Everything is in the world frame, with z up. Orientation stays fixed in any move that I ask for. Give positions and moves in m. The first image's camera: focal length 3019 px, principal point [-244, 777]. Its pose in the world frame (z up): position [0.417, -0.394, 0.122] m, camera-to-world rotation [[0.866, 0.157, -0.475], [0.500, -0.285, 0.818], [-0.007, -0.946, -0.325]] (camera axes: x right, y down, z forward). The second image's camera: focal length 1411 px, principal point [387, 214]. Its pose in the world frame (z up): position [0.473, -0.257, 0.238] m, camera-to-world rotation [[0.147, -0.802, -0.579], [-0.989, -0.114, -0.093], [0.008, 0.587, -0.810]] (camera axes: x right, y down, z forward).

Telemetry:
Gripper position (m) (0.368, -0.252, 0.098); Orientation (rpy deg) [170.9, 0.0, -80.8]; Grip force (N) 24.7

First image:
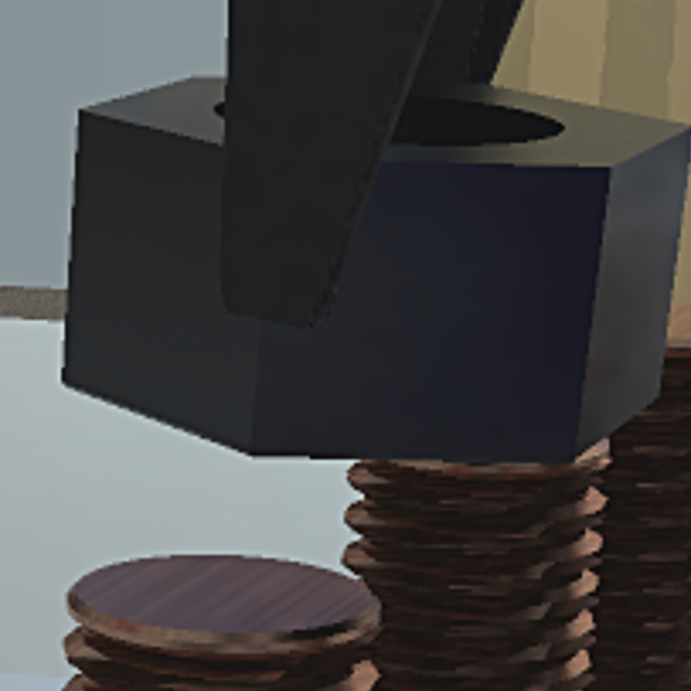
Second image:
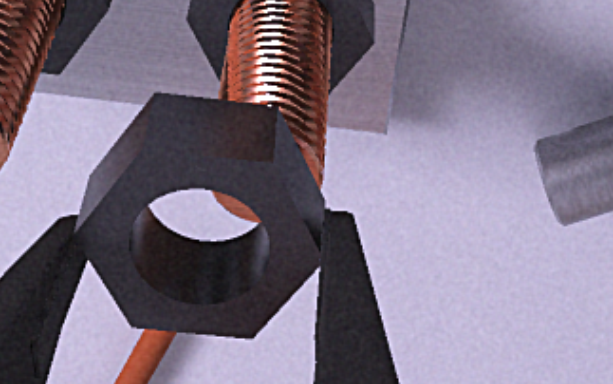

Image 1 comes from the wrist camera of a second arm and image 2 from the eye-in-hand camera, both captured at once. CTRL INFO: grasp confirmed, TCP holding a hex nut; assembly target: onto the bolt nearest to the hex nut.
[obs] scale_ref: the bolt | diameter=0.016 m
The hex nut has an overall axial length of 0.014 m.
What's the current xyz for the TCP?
(0.368, -0.252, 0.098)
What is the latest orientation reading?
[170.9, 0.0, -80.8]
